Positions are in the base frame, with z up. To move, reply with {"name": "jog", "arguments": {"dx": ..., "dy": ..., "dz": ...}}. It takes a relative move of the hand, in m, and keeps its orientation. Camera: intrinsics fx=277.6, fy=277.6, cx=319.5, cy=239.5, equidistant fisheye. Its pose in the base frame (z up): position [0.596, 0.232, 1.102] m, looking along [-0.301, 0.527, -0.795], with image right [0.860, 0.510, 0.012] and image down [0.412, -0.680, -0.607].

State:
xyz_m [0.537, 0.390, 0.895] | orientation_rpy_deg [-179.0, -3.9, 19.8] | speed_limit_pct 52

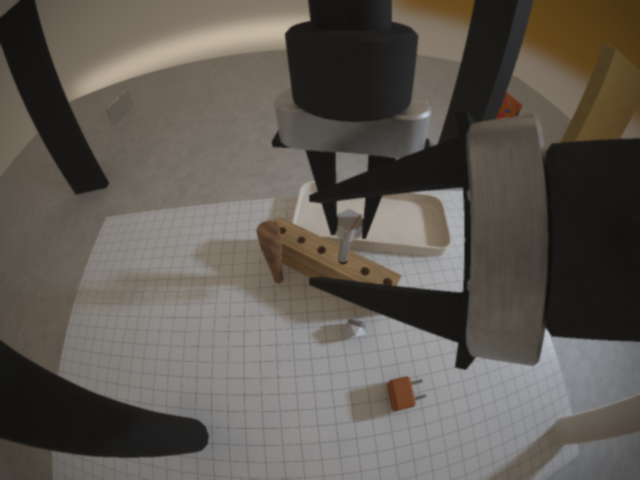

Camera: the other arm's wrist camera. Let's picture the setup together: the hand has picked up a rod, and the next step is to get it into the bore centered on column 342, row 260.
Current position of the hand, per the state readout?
[0.537, 0.390, 0.895]
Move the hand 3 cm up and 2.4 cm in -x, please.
{"name": "jog", "arguments": {"dx": -0.024, "dy": 0.000, "dz": 0.030}}
